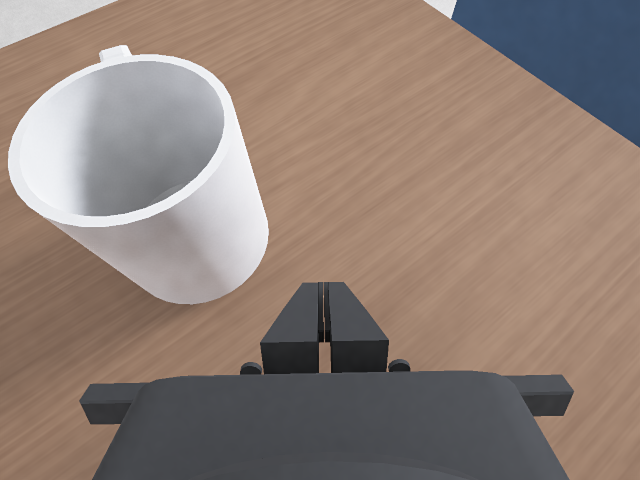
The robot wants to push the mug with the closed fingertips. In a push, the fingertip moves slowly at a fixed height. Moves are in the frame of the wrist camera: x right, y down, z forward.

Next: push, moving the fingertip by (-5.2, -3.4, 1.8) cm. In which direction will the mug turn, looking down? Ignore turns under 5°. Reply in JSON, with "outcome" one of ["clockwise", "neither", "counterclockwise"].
{"outcome": "neither"}

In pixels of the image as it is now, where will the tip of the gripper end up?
(198, 198)

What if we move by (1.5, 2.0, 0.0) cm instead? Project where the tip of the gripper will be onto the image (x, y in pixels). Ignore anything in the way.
(364, 340)
